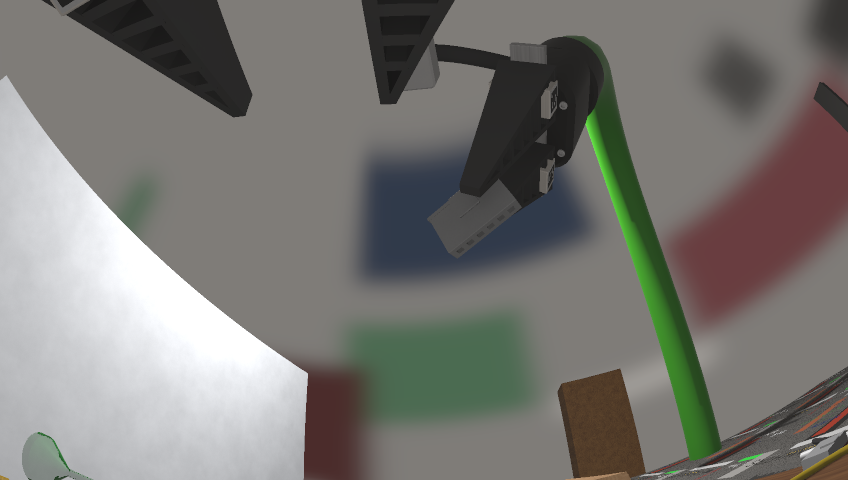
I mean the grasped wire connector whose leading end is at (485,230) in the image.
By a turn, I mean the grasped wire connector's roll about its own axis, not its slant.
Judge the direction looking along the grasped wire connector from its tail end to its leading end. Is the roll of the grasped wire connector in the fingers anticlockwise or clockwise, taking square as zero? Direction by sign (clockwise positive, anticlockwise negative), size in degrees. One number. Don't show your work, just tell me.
28

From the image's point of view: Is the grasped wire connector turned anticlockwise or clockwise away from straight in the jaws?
anticlockwise

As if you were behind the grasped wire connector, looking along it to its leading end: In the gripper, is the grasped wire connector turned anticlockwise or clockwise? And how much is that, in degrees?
clockwise, 28°

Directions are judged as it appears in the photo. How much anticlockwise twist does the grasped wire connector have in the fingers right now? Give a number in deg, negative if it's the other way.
28
